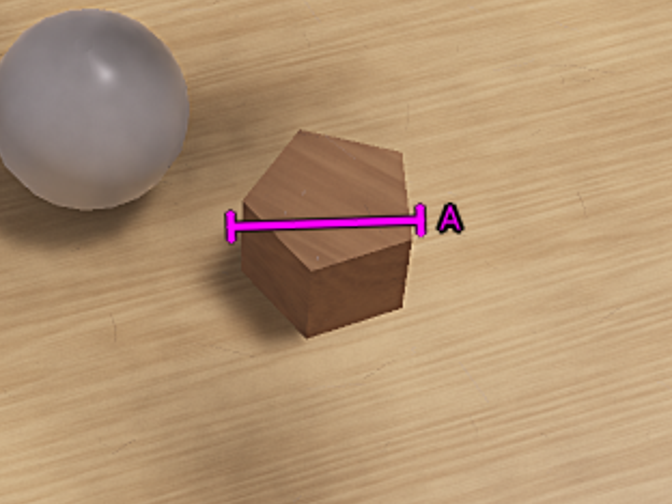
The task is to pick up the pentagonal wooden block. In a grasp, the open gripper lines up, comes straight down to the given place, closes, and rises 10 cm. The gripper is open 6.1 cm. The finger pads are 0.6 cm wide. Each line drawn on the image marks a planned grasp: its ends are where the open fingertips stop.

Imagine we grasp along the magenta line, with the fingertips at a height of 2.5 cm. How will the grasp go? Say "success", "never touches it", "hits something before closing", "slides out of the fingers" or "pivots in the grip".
success
